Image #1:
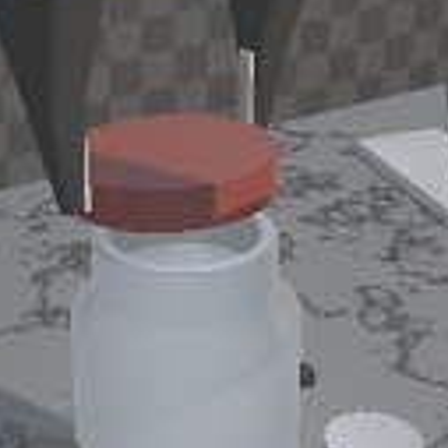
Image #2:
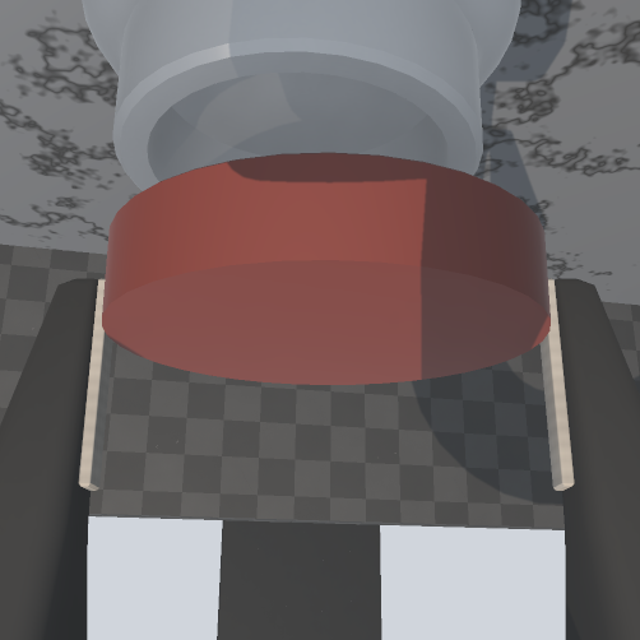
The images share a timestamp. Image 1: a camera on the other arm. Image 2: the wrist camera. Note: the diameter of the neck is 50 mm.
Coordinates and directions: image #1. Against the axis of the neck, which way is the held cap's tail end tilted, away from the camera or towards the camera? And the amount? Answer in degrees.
Away, 2°
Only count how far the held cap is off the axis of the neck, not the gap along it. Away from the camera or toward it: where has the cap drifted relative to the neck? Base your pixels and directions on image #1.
Toward it
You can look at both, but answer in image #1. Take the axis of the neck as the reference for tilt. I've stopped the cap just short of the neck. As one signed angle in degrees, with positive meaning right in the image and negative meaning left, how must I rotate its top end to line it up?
2°
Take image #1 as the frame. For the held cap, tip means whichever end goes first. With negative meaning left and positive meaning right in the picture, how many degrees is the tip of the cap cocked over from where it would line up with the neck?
2°
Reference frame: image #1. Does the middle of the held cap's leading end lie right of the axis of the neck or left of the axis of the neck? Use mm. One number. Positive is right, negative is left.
-3.8
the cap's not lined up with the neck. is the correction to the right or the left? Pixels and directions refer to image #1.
to the right
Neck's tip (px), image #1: (183, 230)
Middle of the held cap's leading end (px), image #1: (169, 190)
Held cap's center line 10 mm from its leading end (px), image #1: (166, 154)
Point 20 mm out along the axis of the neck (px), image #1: (183, 161)
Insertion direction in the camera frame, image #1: [0.06, 0.92, 0.39]
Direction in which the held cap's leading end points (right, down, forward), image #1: [0.10, 0.93, 0.34]
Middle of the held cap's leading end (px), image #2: (326, 255)
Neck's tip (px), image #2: (299, 167)
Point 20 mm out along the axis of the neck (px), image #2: (296, 303)
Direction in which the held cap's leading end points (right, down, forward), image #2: [0.01, -0.97, 0.26]
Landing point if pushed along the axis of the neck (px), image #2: (327, 173)
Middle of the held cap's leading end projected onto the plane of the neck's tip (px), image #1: (169, 233)
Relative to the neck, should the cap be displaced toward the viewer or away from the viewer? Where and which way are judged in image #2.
Toward the viewer
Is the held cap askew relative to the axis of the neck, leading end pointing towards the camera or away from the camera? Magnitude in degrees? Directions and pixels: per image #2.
Towards, 3°
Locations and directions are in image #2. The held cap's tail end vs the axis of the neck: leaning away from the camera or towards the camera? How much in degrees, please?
Away, 3°
